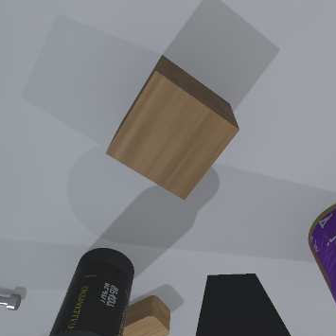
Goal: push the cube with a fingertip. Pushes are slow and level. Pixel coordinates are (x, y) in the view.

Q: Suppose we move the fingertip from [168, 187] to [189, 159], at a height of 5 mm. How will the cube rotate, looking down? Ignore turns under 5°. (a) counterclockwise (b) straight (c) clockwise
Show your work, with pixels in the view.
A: In the view, it goes mostly up.
The center of mass is at [173, 126]. Projected to the push's height, it's at [174, 116].
The push's line passes right of the center of mass.
Pushing up, right of the center of mass, turns it counterclockwise.
Answer: a
